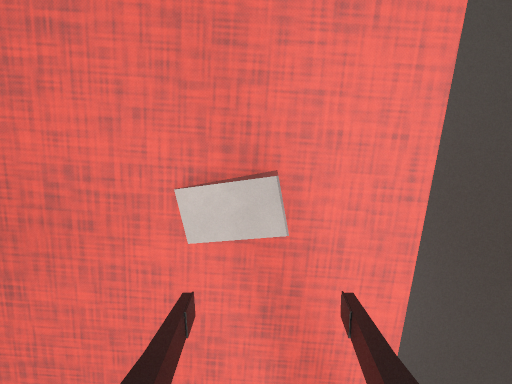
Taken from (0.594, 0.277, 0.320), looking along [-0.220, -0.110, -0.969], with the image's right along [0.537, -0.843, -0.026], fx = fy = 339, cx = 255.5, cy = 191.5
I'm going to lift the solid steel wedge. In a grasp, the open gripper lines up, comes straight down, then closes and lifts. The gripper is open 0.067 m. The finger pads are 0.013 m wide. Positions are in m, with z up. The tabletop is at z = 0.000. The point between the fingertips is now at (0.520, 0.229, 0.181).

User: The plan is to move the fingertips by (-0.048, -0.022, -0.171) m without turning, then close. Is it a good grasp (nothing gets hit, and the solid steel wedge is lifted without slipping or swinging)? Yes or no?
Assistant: No

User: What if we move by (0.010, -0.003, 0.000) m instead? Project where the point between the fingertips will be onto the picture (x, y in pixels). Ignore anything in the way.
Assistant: (283, 290)

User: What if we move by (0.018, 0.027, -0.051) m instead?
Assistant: (243, 209)
